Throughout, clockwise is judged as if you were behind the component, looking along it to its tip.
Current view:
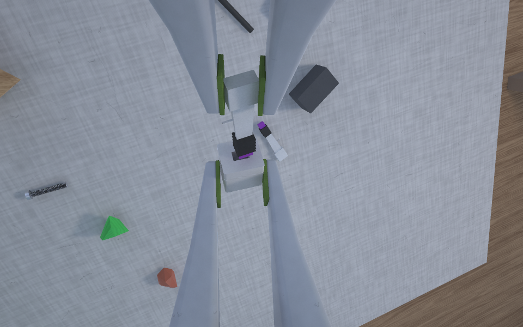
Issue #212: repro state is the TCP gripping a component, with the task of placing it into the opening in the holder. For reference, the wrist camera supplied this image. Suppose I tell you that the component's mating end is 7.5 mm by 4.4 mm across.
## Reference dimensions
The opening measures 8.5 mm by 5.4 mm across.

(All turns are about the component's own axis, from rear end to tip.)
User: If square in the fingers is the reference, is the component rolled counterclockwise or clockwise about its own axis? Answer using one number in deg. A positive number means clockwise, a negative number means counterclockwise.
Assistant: -21
